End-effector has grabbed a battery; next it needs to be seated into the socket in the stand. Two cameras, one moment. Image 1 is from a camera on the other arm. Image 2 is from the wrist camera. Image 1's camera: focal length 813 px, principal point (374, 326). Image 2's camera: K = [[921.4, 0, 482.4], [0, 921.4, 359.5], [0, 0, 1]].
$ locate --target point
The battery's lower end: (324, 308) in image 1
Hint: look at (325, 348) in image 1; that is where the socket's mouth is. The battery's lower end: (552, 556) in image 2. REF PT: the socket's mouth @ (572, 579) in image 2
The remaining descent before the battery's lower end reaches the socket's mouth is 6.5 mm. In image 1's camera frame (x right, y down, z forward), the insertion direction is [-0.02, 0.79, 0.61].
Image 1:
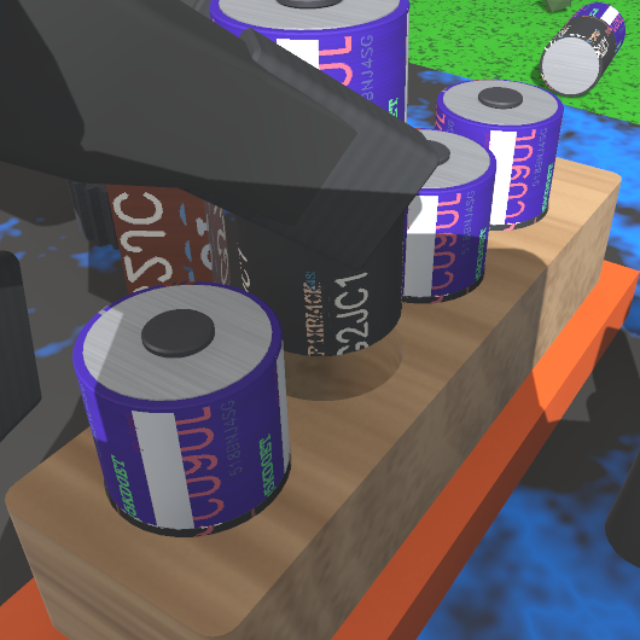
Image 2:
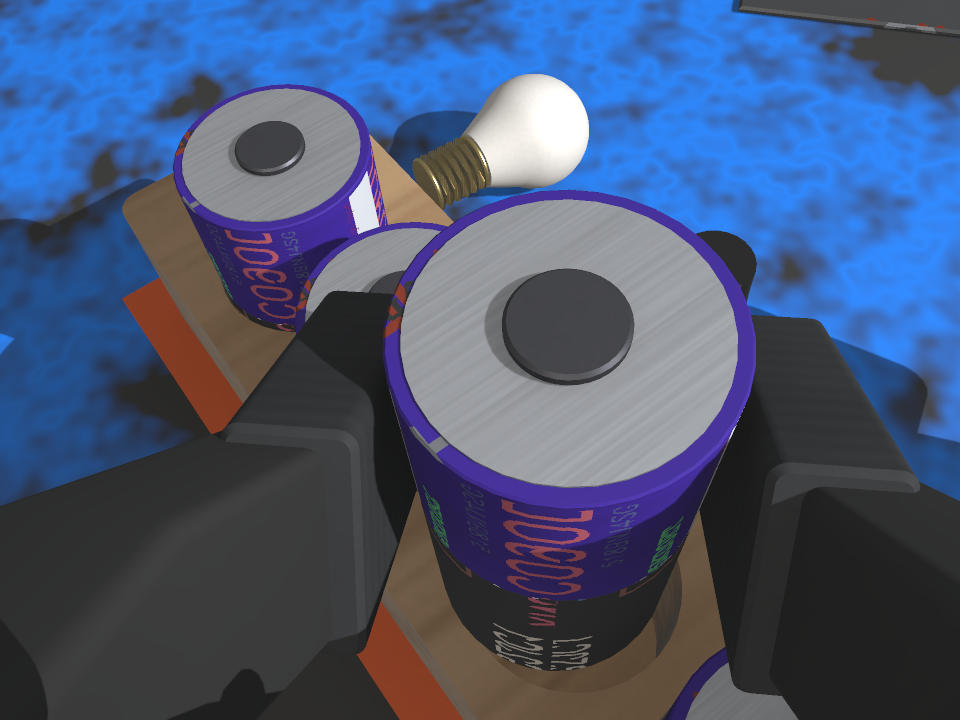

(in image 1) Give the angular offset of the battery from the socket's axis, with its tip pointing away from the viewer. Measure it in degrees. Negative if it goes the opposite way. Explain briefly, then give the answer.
If it were straight, the battery would be seen about 54° from end-on
It's seen about 54° from end-on
Its top leans 54 - 54 = 0°
Final answer: 0
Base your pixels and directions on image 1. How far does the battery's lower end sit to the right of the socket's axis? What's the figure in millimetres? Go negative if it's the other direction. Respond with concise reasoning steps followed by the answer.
Tip at (324, 308), socket at (325, 348)
Gap along the axis ≈ 6.5 mm
Pushed straight in, it lands at (325, 338)
Its miss has a component of 0.3 px to the left
Scale that way ≈ 5.85 px/mm
Offset = 0.3 / 5.85 = 0.1 mm
Final answer: -0.1
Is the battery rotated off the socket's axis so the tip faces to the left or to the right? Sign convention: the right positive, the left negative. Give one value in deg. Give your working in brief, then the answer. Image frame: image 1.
Tip at (324, 308)
30 mm back along its center line: (316, 142)
If it were straight, that would be at (320, 141)
The difference has a component of 3.8 px to the left
At about 6.91 px/mm, that's 3.8 / 6.91 = 0.5 mm
Its top leans asin(0.5 / 30) = 1° that way, so its tip points to the right
Final answer: +1
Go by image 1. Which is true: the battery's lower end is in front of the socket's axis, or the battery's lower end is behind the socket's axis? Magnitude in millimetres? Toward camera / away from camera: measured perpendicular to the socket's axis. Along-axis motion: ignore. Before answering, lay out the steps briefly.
Image 1: tip at (324, 308), socket at (325, 348)
Image 2: tip at (552, 556), socket at (572, 579)
Let g be the gap along the axis, d the offset away from image 1's camera, and s the offset to the right in image 1
s ≈ 0.0 mm
In image 1 it looks 6.7 mm out along the axis: 0.78 g + 0.63 d = 6.7
In image 2 it looks -2.5 mm across the axis (right is positive): -0.99 d + 0.14 s = -2.5
Solving: g = 6.6 mm, d = 2.5 mm
Final answer: Behind, 2.5 mm
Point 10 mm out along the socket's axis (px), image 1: (324, 300)
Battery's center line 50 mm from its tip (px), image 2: (567, 330)
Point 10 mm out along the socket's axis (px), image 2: (575, 552)
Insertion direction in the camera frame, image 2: [0.05, 0.52, 0.85]
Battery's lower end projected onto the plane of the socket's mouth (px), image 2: (551, 574)
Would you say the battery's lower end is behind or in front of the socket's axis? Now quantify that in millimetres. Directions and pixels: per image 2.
Behind, 0.4 mm
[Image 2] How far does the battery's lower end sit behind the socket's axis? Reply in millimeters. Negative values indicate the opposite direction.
+0.4
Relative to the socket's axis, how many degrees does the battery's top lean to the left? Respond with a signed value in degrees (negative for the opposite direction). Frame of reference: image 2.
0
